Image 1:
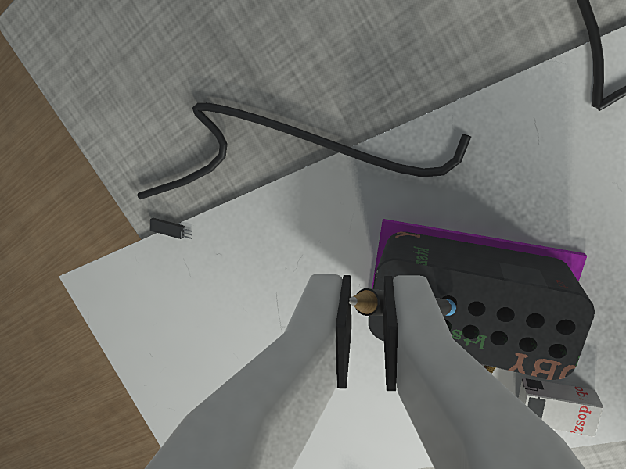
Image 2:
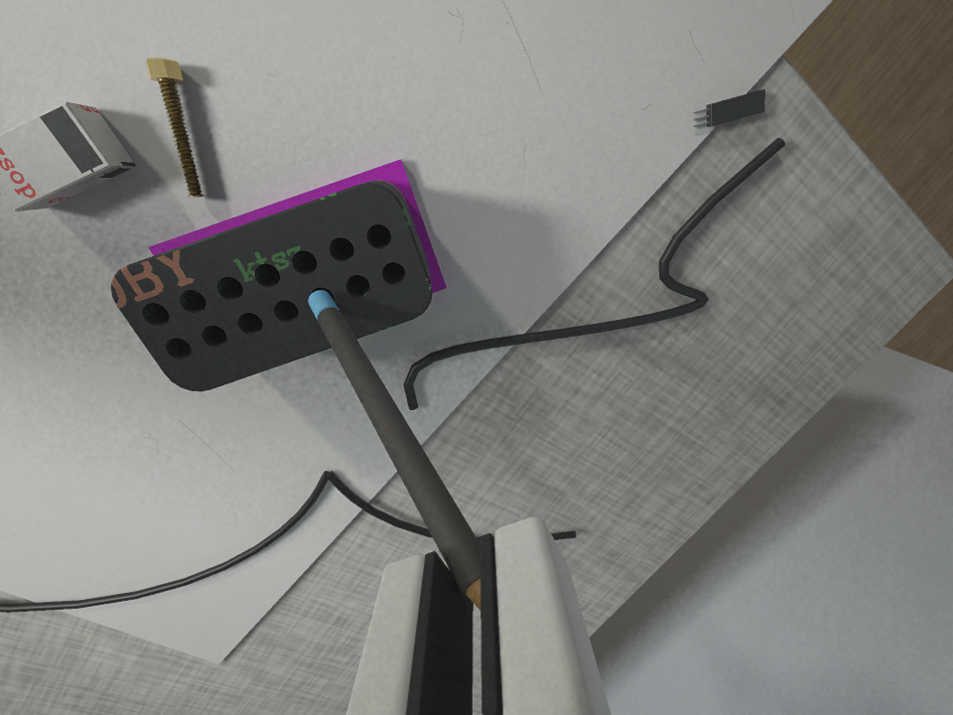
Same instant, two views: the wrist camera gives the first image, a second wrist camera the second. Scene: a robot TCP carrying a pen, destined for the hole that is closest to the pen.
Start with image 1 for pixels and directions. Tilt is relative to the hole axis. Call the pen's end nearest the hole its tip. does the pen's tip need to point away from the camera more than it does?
no
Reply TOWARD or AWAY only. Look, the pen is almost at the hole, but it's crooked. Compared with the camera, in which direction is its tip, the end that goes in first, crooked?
AWAY
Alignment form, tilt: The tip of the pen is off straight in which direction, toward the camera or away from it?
The tip is off straight by 28° away from the camera.
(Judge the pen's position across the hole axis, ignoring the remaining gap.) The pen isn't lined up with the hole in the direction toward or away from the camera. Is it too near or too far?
Too far
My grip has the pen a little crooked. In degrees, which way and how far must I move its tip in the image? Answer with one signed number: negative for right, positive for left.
12°
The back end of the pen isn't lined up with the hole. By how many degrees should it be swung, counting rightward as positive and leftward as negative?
+12°
